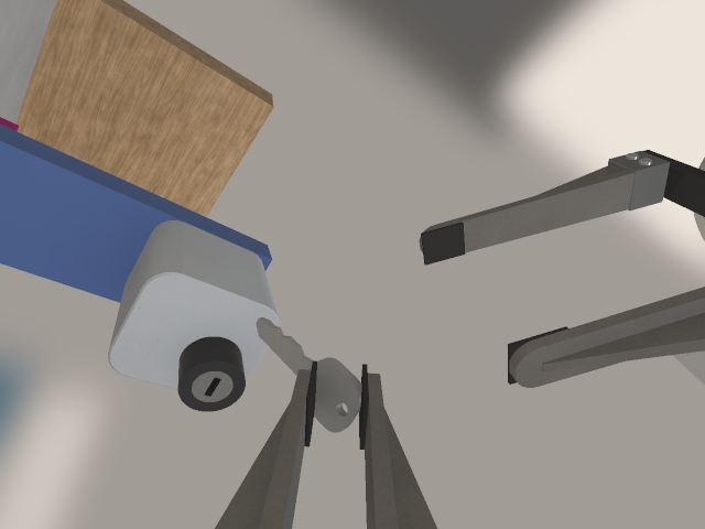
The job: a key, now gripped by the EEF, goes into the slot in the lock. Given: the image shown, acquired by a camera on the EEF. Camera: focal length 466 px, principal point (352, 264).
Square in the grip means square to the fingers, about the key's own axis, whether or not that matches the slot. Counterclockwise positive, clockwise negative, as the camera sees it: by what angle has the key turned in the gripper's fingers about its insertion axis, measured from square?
-34°
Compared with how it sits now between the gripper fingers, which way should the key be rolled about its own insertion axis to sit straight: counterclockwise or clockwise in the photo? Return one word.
counterclockwise
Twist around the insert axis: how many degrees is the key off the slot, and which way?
8°, counterclockwise
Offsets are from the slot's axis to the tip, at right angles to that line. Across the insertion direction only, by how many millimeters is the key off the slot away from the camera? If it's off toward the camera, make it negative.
-25 mm
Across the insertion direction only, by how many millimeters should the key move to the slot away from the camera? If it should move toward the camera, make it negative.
+25 mm
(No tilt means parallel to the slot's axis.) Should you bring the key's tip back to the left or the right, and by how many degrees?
The right, 29°
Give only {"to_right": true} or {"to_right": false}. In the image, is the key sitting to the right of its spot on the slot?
{"to_right": true}
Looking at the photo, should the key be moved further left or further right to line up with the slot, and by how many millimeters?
Further left, 18 mm
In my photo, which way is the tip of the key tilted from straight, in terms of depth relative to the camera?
Toward the camera
